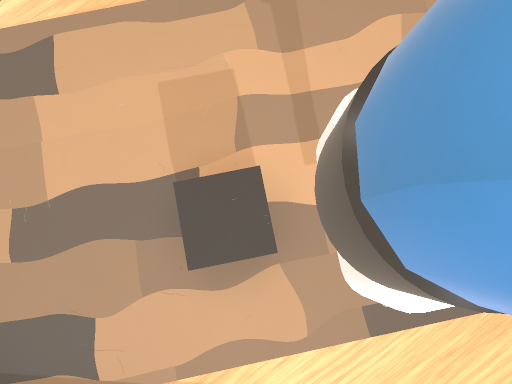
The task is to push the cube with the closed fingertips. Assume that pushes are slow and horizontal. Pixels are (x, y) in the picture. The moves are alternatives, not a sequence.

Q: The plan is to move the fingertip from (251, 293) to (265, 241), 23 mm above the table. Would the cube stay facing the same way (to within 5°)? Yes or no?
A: No

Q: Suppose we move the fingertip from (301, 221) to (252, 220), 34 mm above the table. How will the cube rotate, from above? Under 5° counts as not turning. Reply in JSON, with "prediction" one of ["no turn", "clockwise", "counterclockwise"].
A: {"prediction": "no turn"}

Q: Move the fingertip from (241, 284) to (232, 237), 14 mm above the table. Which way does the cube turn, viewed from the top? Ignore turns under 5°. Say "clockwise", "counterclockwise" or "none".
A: none

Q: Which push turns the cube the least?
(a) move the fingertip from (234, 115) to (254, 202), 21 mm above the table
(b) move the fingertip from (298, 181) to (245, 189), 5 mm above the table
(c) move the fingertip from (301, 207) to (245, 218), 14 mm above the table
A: (c)

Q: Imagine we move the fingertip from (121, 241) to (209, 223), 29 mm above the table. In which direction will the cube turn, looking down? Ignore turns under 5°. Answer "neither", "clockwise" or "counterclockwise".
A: neither

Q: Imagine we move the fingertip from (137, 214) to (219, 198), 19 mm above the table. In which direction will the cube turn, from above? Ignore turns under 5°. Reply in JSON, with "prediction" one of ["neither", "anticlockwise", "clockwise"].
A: {"prediction": "clockwise"}

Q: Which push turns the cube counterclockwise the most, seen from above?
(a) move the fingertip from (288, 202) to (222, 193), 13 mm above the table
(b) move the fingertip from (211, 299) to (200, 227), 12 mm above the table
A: (a)

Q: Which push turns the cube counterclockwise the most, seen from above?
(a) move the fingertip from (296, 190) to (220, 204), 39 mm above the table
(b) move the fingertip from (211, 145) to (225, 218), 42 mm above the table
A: (a)
